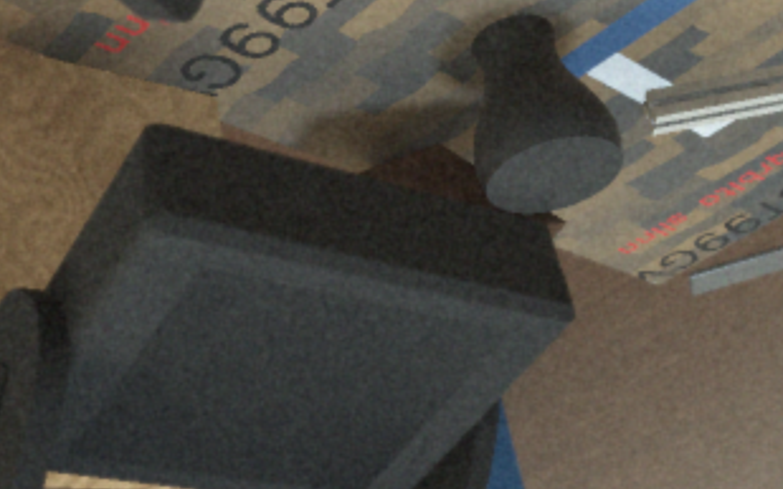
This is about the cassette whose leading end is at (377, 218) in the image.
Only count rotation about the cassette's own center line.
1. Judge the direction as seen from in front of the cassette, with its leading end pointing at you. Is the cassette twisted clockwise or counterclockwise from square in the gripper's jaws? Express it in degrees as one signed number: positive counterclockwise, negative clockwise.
-7

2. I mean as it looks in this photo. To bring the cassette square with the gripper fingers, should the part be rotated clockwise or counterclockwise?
Counterclockwise

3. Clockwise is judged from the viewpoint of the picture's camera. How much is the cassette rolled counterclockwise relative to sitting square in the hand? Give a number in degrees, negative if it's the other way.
-7

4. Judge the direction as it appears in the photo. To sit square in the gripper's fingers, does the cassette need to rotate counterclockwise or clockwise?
Counterclockwise
